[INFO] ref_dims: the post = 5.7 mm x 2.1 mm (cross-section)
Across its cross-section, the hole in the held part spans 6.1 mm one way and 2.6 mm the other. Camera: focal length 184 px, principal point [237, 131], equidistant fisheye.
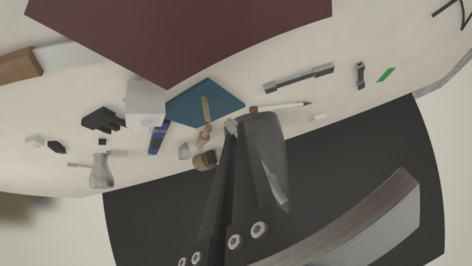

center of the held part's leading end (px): [229, 121]
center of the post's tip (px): [208, 120]
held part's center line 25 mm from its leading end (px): [247, 146]
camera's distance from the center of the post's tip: 15.3 cm
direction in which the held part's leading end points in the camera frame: [-0.56, -0.77, 0.31]
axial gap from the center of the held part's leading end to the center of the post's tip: 7.6 mm
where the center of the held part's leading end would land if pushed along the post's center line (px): [227, 112]
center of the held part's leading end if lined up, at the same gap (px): [209, 129]
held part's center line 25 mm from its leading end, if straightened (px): [236, 152]

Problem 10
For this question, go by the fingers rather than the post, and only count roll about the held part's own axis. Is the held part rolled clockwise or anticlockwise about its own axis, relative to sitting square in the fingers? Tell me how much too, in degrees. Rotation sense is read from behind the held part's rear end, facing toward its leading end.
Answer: Hard to tell from this view: somewhere between 20.0° clockwise and 16.0° anticlockwise. I'd look again from closer, or from another side.

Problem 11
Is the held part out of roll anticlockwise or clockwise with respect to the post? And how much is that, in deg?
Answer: Can't tell exactly from this view: somewhere between 18.0° clockwise and 18.0° anticlockwise. I'd look again from closer, or from another side.

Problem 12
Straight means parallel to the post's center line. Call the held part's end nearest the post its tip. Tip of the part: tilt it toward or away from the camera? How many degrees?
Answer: Toward, 3.7°

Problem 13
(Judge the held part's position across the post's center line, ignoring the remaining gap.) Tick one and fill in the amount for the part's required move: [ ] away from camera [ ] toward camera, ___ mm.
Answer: Away from camera, 9.4 mm

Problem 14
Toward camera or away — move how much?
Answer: 9.4 mm away from the camera.

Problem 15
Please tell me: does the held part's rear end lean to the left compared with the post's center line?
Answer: no

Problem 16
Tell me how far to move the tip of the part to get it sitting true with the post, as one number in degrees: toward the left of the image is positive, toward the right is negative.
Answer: -21.1°

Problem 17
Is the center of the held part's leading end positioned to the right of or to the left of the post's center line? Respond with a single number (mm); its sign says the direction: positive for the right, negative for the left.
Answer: +16.5

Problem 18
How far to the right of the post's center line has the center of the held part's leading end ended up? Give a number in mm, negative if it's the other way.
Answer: +16.5
